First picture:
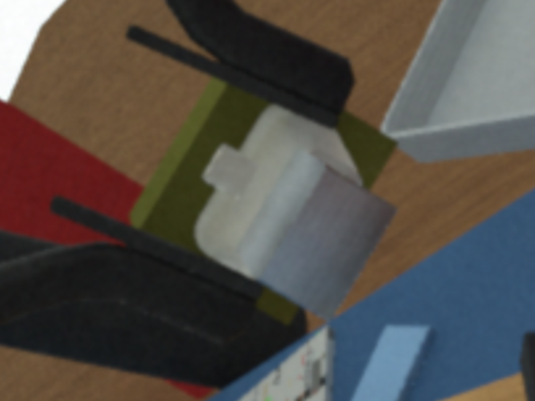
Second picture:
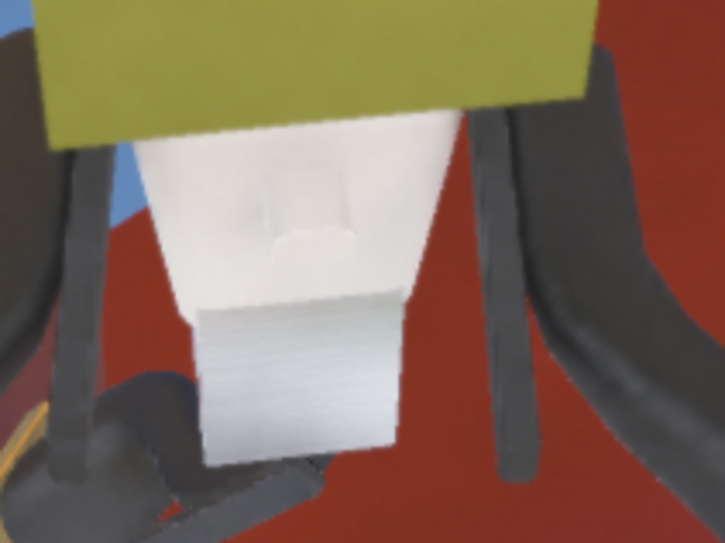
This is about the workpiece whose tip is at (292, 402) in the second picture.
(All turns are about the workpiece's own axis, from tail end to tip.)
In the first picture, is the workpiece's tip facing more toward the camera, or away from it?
toward

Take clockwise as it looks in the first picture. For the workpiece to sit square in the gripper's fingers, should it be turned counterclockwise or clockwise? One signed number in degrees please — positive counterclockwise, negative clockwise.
7.1

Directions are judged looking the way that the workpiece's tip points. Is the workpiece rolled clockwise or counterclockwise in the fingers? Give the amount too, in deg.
7.1 deg counterclockwise

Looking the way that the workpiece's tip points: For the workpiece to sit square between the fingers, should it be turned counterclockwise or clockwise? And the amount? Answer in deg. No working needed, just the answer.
7.1 deg clockwise
